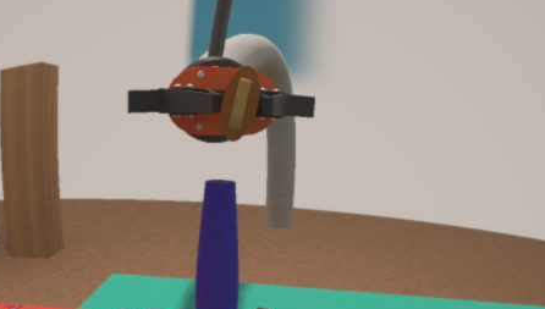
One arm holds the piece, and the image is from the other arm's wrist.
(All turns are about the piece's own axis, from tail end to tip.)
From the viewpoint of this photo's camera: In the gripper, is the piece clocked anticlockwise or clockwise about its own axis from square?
clockwise

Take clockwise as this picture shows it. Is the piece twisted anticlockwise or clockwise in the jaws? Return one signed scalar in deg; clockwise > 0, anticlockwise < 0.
10
